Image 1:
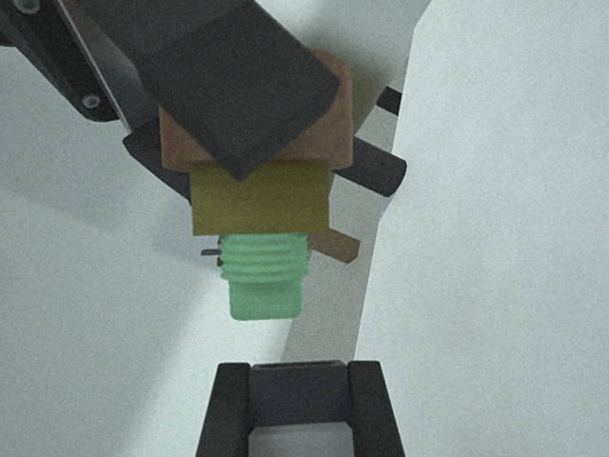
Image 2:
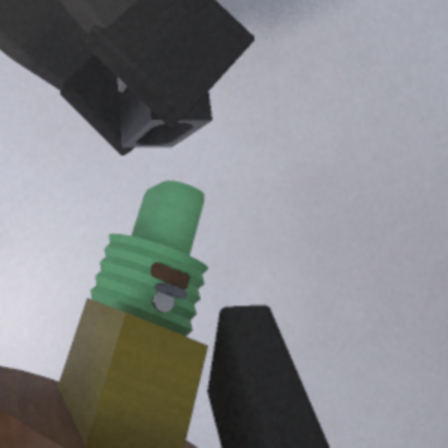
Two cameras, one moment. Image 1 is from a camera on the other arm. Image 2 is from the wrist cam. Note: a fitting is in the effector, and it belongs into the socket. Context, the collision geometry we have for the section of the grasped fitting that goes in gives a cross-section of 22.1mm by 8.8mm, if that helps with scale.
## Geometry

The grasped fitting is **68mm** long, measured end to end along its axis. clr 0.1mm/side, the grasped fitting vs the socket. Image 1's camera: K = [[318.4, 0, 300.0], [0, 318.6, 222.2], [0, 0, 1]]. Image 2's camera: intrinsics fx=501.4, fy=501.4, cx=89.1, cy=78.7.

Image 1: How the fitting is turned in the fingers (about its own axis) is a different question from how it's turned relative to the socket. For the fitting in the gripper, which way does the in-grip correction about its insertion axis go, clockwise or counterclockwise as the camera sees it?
counterclockwise
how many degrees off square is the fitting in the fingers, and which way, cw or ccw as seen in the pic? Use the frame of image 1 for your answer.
9° cw
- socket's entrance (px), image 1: (297, 364)
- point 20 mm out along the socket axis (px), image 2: (170, 221)
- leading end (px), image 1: (266, 314)
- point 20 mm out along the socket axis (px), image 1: (294, 296)
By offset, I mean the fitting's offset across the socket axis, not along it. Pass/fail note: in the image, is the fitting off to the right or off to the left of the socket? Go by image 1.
Off to the left
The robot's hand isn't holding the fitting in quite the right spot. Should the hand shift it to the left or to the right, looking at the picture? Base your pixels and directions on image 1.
It should shift it to the right.
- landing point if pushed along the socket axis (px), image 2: (167, 125)
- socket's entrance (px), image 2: (163, 135)
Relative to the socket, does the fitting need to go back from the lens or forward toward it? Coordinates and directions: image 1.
Back from the lens, 1.6 mm.
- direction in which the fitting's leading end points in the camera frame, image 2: [0.34, -0.86, 0.38]
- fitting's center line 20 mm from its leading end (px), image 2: (145, 287)
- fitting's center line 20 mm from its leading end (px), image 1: (264, 249)
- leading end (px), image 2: (173, 192)
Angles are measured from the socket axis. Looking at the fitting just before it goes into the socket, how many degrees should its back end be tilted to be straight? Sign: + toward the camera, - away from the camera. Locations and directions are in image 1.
-22°
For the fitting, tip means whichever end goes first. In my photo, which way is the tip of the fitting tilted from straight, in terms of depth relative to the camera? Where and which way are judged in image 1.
Away from the camera
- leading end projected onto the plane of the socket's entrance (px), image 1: (267, 366)
